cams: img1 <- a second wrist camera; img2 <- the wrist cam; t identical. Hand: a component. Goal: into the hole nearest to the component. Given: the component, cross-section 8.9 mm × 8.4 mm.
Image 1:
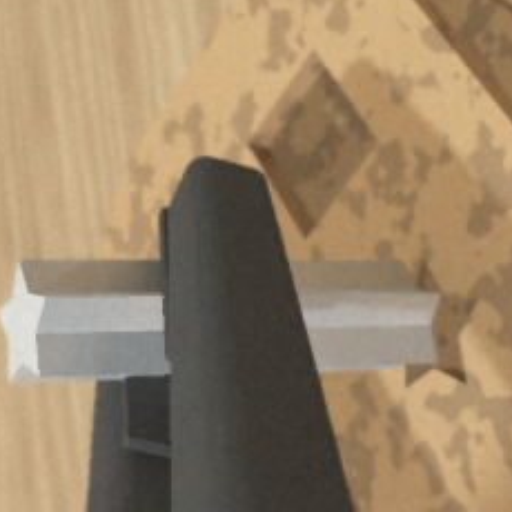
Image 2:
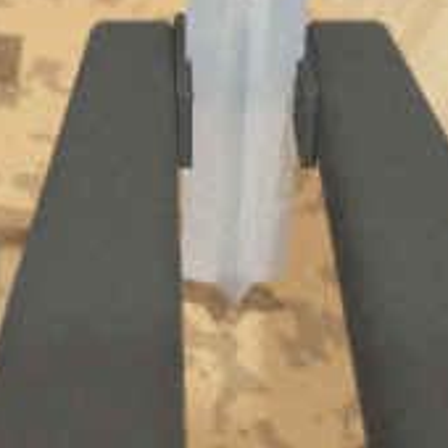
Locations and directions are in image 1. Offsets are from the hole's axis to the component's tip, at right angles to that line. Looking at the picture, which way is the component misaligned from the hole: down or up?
Up
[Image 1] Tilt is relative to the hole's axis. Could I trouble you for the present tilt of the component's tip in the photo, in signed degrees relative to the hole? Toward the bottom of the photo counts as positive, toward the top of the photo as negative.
-4°
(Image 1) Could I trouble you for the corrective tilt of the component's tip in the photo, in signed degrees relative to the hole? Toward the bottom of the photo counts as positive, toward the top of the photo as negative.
+4°
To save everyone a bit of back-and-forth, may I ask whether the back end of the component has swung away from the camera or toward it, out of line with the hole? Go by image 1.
Away
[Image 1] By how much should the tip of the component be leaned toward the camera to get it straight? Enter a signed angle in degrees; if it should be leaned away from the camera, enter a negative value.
-9°
